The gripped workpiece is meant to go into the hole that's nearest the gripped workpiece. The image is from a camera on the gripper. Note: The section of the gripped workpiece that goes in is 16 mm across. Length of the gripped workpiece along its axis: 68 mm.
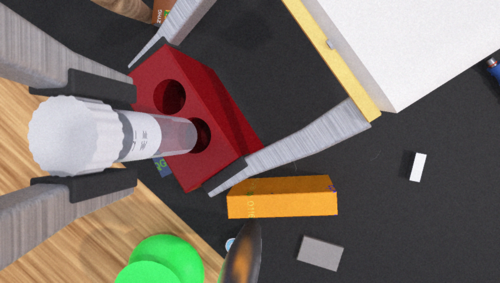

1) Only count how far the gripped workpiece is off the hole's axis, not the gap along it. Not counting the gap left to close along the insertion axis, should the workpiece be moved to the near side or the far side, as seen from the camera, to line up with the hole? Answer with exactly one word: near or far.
near

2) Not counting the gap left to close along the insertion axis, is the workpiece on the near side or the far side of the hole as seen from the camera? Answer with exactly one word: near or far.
far
